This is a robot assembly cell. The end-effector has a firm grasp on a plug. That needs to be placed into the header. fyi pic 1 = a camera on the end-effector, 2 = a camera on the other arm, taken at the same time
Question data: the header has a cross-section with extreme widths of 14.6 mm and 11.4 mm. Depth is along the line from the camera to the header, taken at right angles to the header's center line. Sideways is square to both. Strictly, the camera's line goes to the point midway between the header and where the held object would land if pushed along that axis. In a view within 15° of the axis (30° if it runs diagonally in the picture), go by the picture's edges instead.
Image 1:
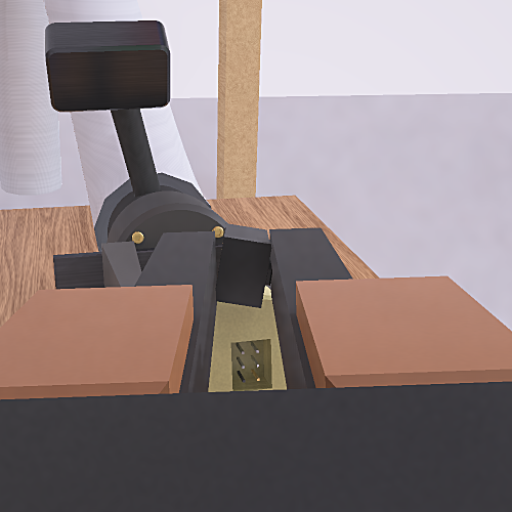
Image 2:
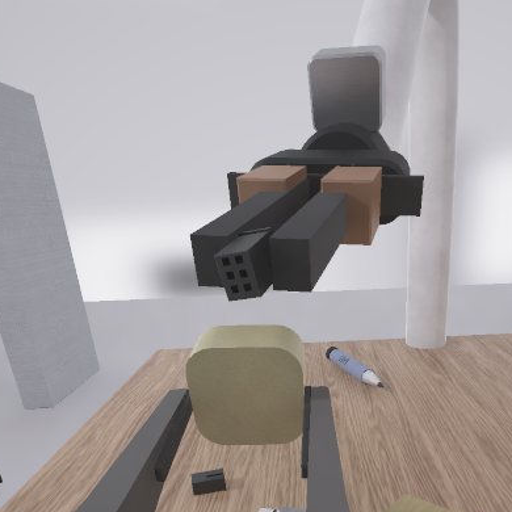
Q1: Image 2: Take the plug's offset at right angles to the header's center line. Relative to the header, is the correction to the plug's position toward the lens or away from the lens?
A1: Away from the lens

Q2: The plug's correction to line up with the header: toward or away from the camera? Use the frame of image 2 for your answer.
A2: Away

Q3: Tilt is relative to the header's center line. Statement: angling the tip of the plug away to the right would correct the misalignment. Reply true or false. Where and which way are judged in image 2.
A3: true

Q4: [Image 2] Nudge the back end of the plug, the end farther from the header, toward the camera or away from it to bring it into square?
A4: Away from it

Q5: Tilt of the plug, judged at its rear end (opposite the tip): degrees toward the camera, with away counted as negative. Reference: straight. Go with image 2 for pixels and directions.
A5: 5°

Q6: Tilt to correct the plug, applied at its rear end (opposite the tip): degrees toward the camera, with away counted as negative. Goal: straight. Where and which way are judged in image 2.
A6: -5°

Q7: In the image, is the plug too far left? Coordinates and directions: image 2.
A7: Yes

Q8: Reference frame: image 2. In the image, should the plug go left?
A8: No
